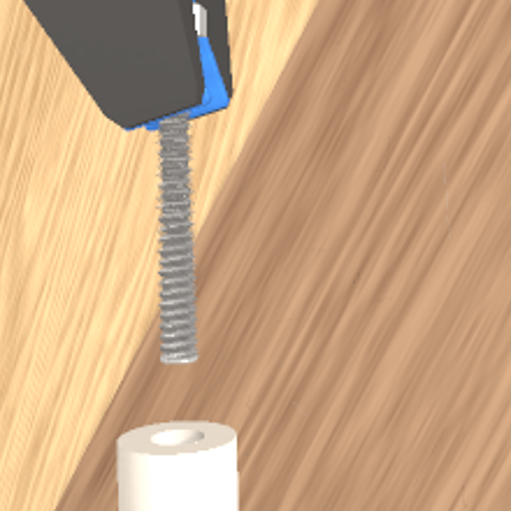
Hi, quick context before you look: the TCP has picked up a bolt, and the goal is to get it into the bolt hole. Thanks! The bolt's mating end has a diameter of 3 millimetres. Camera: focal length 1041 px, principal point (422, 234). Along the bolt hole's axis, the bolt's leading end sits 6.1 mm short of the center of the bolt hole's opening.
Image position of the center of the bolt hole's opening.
(177, 437)

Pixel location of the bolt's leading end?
(179, 360)

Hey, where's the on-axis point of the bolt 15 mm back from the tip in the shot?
(174, 167)

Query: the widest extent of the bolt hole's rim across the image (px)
55 px

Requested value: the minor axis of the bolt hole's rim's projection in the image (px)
15 px

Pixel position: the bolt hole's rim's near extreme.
(177, 445)

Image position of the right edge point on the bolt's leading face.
(198, 359)

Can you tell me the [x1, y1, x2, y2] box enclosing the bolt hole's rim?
[150, 429, 204, 445]

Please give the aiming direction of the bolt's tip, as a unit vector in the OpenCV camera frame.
[0.00, 1.00, 0.09]

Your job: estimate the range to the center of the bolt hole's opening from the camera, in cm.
8.5 cm

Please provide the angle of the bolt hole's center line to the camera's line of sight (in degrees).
73.9°

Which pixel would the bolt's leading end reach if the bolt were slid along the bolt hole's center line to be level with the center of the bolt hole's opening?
(180, 436)

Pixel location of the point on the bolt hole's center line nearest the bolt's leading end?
(175, 360)
